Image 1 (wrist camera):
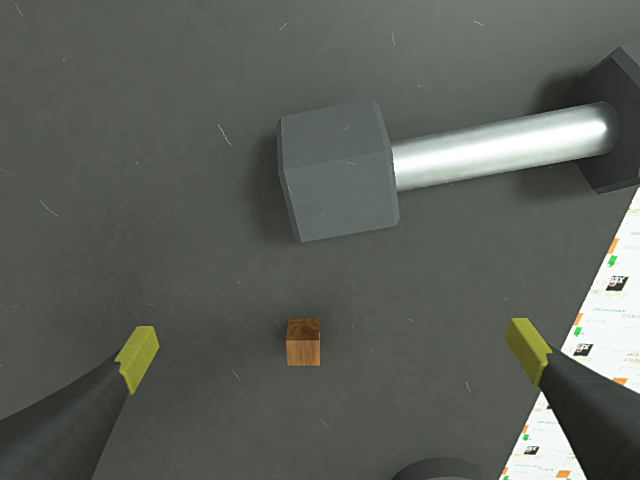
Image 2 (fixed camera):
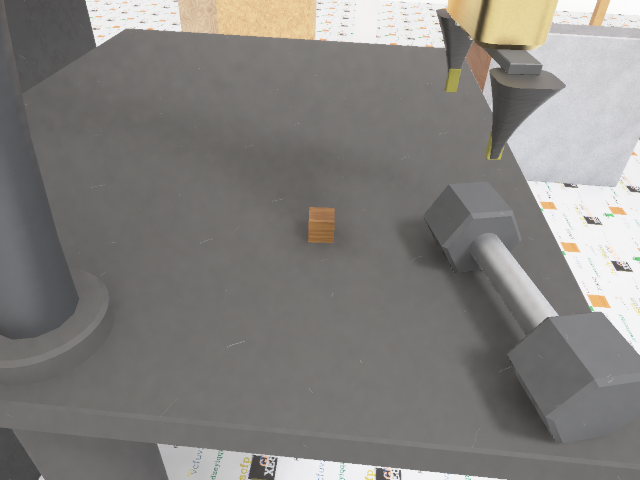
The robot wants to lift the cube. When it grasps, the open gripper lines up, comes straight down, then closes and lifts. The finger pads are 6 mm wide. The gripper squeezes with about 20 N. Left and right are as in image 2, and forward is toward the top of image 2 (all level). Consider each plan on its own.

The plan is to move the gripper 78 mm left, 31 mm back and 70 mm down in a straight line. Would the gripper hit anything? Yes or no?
No

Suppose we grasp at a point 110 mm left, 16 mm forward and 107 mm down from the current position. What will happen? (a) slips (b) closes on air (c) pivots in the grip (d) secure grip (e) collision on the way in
d

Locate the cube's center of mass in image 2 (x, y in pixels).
[321, 224]
